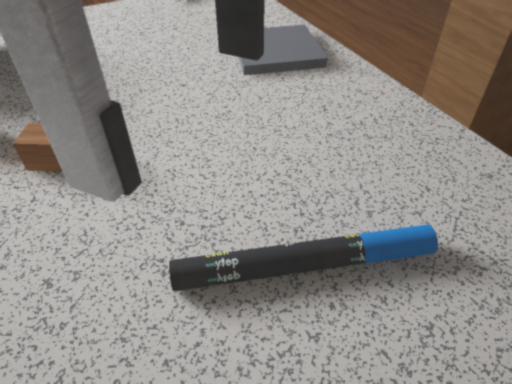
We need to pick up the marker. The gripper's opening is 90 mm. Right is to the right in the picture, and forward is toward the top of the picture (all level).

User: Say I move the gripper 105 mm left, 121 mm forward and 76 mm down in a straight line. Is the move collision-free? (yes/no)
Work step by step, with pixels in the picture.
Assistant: Path of the gripper's tip: [188, 104] to [79, 106]
Height above the table: 94 mm to 18 mm
After 165 mm, a finger hits the block at [23, 138].
Answer: no
